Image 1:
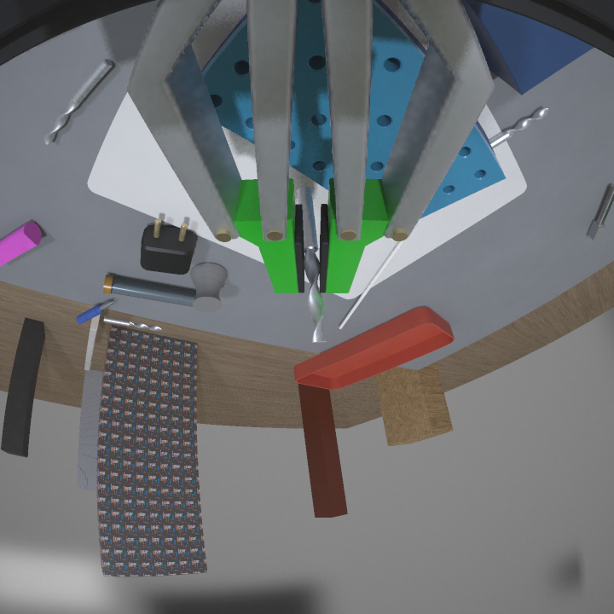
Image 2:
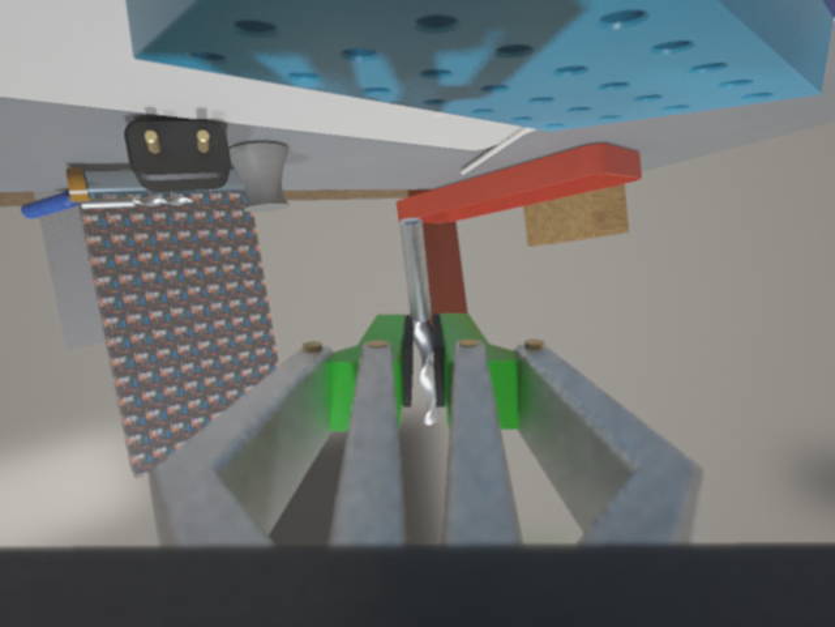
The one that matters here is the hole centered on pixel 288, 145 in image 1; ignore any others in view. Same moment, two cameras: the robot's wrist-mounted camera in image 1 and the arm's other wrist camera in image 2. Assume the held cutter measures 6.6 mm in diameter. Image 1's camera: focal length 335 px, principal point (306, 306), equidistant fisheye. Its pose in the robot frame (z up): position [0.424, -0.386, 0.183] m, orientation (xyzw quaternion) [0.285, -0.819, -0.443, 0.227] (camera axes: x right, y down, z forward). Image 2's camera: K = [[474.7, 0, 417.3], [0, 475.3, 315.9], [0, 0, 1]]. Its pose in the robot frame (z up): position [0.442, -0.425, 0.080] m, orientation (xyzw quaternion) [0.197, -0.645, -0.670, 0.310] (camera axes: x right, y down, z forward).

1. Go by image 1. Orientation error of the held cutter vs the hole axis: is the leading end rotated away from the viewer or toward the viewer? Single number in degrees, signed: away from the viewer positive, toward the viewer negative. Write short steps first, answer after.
Leading end at (304, 189)
50 mm back along its center line: (315, 295)
If it were straight, that would be at (303, 288)
The difference has a component of 8.2 px away from the viewer
At about 1.12 px/mm, that's 8.2 / 1.12 = 7.3 mm
Its tail end leans asin(7.3 / 50) = 8° that way, so its leading end points toward the viewer
So: -8

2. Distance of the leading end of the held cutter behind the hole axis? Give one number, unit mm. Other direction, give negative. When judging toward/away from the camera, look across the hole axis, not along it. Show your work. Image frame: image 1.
Image 1: leading end at (304, 189), hole at (288, 145)
Image 2: leading end at (410, 219), hole at (377, 91)
Let g be the gap along the axis, d the offset away from image 1's camera, and s the offset to the right in image 1
s ≈ 8.5 mm
In image 1 it looks 19.6 mm out along the axis: 0.64 g + 0.77 d - 0.03 s = 19.6
In image 2 it looks 33.4 mm out along the axis: 0.98 g + 0.21 d = 33.4
Solving: g = 34.7 mm, d = -3.1 mm
So: -3.1

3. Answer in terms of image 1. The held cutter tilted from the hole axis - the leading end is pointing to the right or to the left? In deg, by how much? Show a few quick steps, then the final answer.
Leading end at (304, 189)
50 mm back along its center line: (315, 295)
If it were straight, that would be at (303, 288)
The difference has a component of 13.3 px to the right
At about 2.59 px/mm, that's 13.3 / 2.59 = 5.1 mm
Its tail end leans asin(5.1 / 50) = 6° that way, so its leading end points to the left
So: Left, 6°

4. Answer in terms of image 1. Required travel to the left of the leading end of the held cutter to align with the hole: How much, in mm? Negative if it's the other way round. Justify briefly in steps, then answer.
Leading end at (304, 189), hole at (288, 145)
Gap along the axis ≈ 34.9 mm
Pushed straight in, it lands at (304, 141)
Its miss has a component of 16.3 px to the right
Scale that way ≈ 1.93 px/mm
Offset = 16.3 / 1.93 = 8.4 mm
So: 8.4
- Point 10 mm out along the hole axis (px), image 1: (287, 158)
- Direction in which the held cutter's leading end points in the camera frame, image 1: [-0.09, -0.97, 0.24]
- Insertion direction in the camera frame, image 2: [-0.01, -0.97, -0.23]
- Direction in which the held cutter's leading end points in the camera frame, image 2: [-0.11, -0.92, -0.37]
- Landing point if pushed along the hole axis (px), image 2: (408, 88)

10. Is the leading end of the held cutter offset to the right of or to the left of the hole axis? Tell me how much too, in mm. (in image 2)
Right, 8.5 mm

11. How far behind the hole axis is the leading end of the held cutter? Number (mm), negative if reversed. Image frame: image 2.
-3.1

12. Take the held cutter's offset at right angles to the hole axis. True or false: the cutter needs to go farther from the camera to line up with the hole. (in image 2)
True
